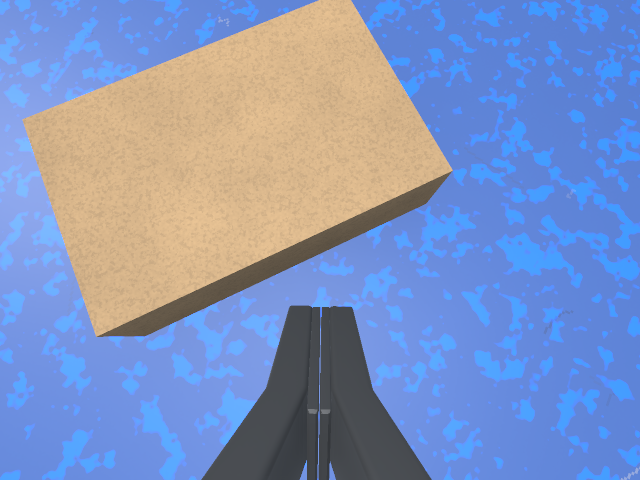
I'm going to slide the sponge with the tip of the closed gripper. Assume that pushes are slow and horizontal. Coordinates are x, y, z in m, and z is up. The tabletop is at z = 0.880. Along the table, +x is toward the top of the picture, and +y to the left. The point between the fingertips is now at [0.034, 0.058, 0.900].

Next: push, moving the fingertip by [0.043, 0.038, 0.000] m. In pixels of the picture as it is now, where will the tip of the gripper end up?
[184, 181]

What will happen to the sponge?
It slides, and turns clockwise by about 30° (seen from above).
